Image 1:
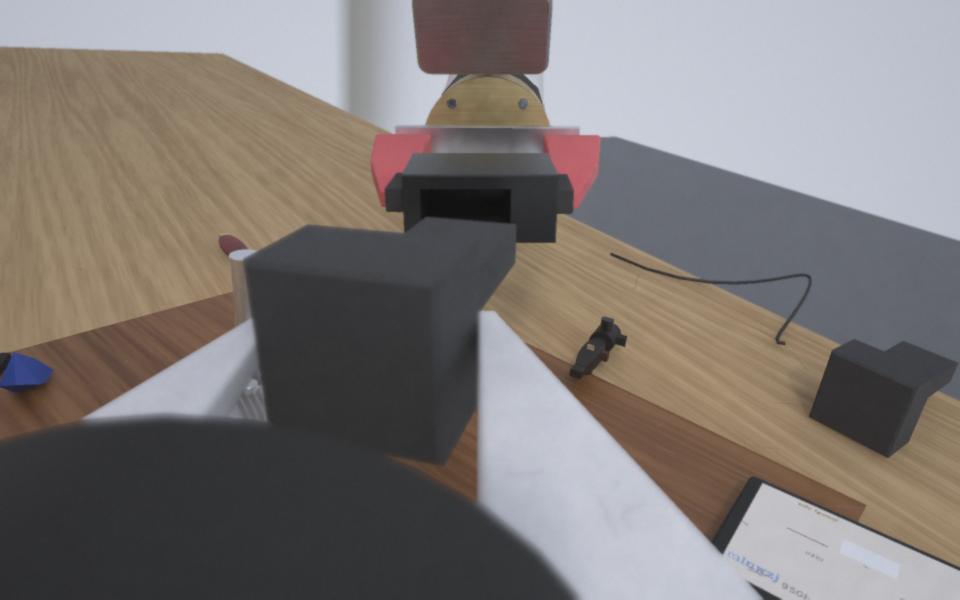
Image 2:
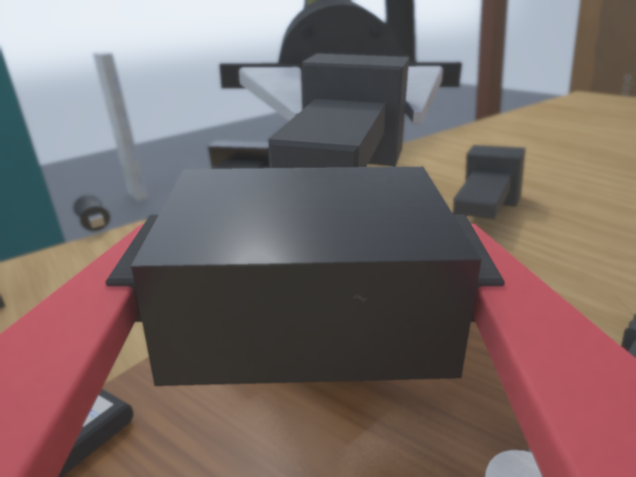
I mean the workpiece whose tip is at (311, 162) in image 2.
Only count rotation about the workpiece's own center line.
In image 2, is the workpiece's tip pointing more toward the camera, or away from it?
toward
